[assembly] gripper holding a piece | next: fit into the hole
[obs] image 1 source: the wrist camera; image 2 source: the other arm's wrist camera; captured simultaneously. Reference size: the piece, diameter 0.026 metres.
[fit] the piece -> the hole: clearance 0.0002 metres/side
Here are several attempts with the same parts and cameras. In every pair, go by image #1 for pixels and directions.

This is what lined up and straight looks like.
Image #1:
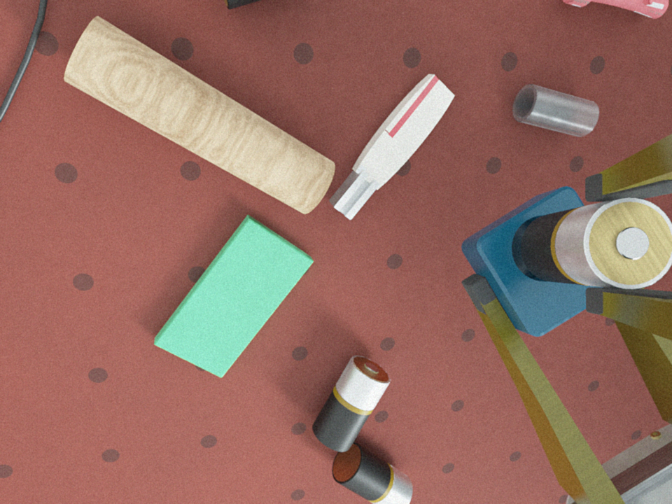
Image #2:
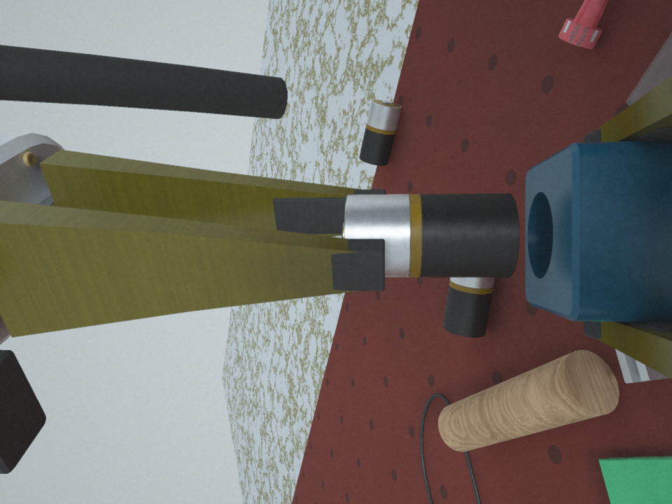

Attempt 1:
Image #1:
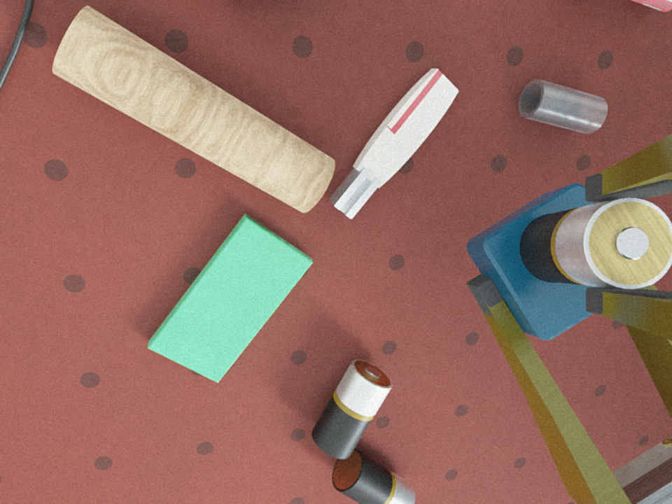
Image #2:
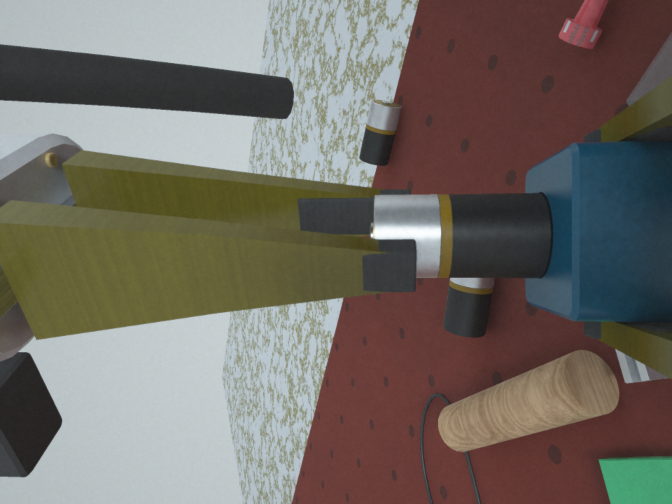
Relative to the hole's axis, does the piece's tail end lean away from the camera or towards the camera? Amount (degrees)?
0 degrees
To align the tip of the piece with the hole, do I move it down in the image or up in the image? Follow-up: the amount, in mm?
0.0 mm
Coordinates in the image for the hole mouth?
[554, 247]

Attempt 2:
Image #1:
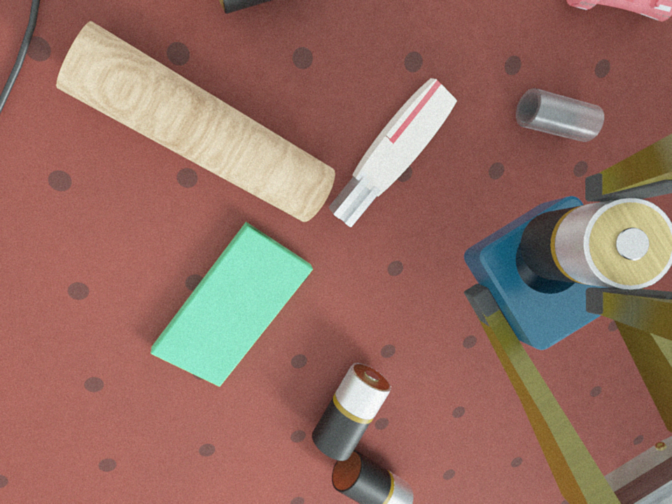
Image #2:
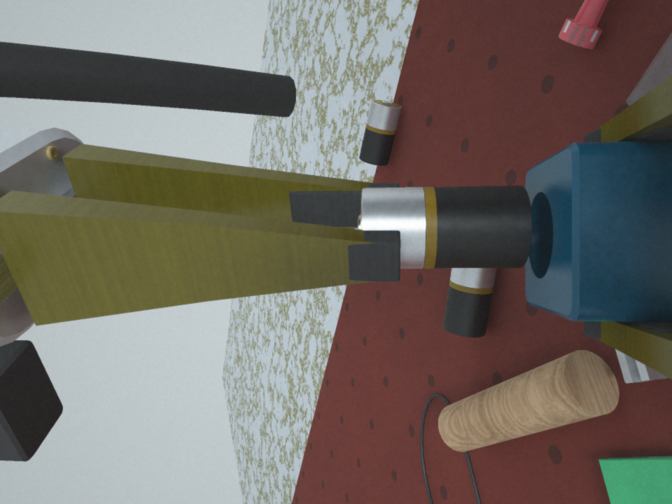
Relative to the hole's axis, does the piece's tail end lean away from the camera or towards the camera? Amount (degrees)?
0 degrees
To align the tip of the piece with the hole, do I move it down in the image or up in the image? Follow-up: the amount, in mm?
down, 5.5 mm
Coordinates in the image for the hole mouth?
[549, 259]

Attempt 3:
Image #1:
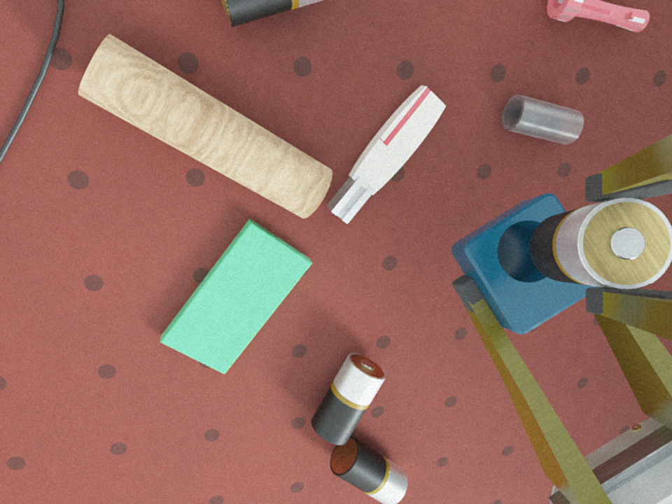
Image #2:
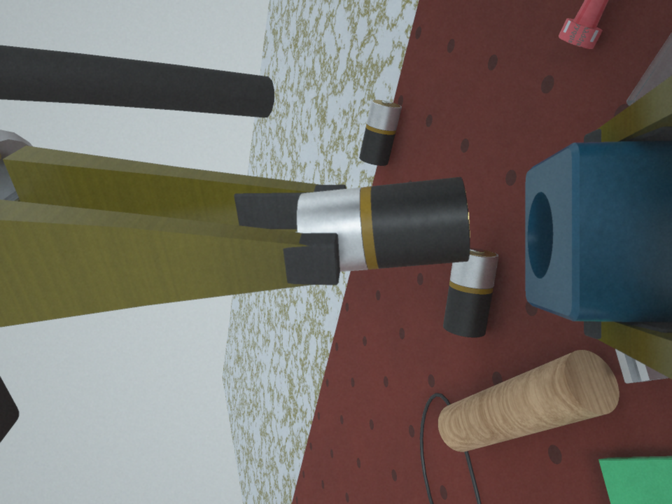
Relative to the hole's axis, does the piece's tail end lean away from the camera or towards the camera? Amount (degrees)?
towards, 6 degrees
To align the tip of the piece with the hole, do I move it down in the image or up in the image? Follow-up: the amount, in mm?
down, 0.7 mm
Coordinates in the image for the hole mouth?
[528, 251]
